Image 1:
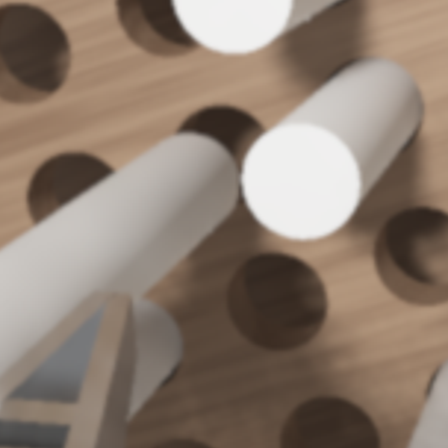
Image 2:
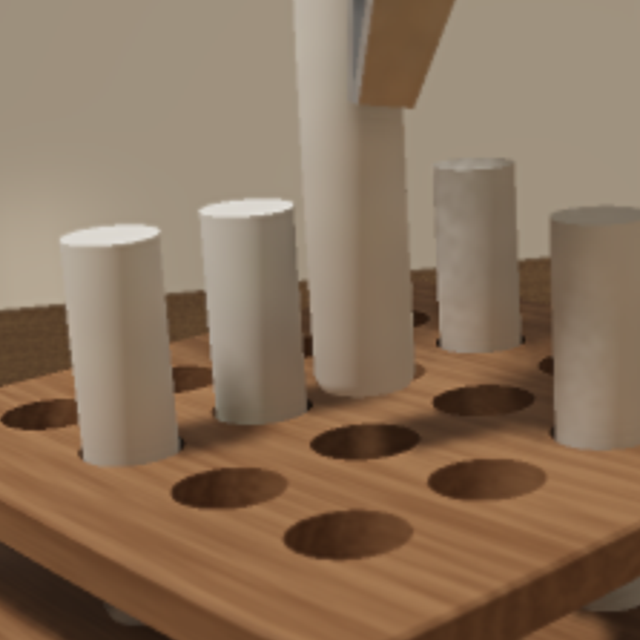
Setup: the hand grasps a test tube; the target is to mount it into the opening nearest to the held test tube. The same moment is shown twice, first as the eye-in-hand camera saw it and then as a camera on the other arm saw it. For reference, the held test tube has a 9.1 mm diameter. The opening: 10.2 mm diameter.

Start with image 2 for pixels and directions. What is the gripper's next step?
It's lined up and straight, so push it straight in.
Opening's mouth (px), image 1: (223, 155)
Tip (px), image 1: (195, 178)
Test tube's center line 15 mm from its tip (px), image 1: (111, 245)
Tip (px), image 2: (365, 383)
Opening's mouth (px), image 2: (365, 441)
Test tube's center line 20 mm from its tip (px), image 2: (353, 165)
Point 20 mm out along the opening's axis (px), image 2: (352, 227)
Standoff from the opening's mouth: 5.6 mm
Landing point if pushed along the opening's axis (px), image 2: (369, 441)
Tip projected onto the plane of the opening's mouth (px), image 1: (220, 158)
